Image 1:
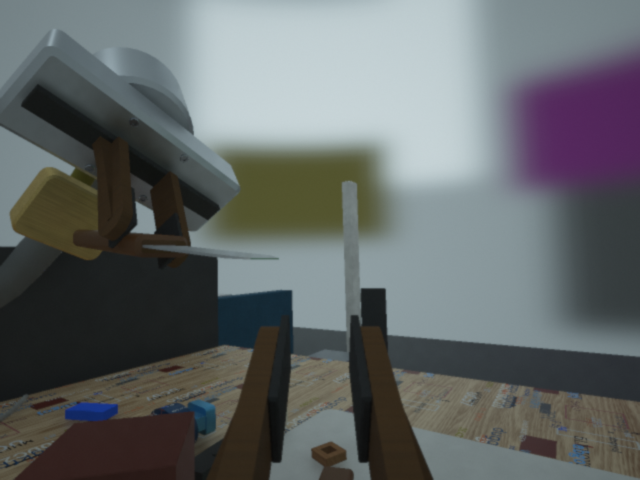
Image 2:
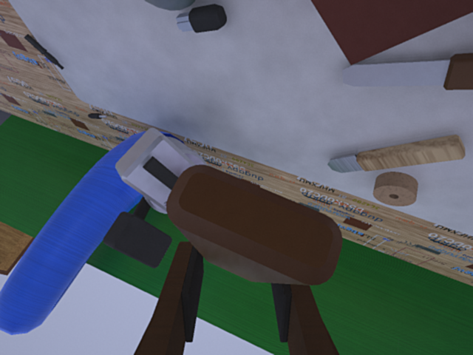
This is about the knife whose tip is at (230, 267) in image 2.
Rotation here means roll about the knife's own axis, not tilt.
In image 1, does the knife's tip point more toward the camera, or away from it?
toward
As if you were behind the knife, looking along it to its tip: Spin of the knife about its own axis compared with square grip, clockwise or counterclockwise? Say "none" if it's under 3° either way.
clockwise
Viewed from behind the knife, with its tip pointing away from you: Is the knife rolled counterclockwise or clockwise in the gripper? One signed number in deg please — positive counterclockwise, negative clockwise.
-23
